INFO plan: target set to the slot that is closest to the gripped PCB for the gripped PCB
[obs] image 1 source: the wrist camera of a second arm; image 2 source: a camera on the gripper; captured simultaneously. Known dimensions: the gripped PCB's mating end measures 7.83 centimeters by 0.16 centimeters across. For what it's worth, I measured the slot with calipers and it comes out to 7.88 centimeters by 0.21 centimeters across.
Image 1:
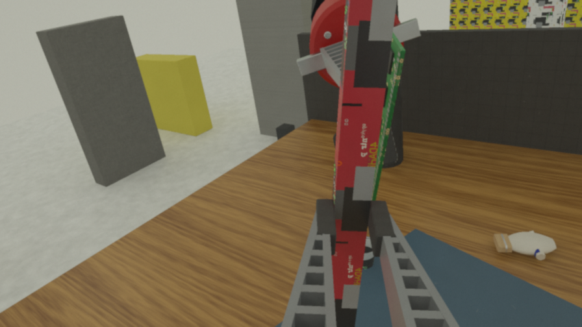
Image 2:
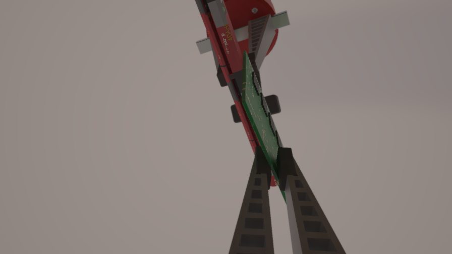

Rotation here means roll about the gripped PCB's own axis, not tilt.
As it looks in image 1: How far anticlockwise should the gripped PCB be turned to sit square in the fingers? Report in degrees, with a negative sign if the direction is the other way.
24

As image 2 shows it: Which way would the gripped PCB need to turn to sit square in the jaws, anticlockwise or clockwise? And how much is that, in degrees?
clockwise, 24°

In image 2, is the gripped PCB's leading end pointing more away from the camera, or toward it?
away

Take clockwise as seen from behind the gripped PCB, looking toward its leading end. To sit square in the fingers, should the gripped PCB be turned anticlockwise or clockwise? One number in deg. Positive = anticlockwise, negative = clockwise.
-24
